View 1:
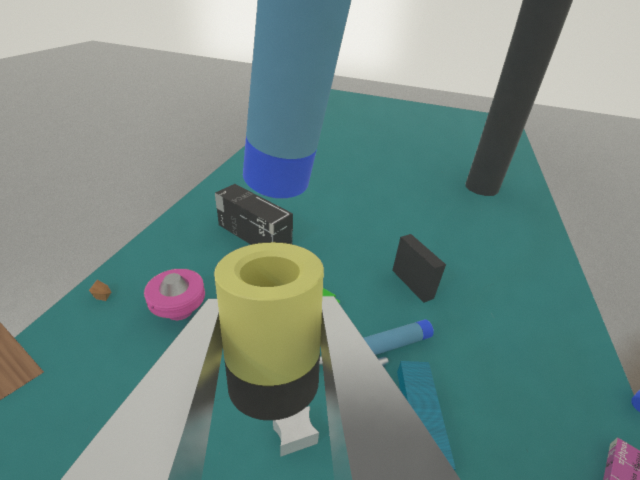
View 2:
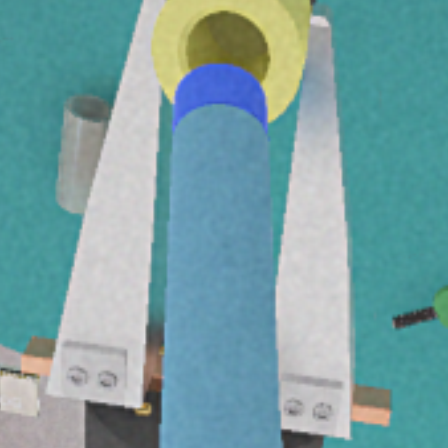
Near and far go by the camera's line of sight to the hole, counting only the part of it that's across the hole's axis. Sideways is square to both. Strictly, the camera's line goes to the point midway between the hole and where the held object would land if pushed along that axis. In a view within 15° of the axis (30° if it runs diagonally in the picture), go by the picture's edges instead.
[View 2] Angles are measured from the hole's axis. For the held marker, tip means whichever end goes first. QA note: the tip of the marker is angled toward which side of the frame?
Left

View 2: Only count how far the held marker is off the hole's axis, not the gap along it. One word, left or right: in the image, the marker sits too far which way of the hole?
right

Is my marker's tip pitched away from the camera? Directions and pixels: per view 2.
No.

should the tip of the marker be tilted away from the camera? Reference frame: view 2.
yes
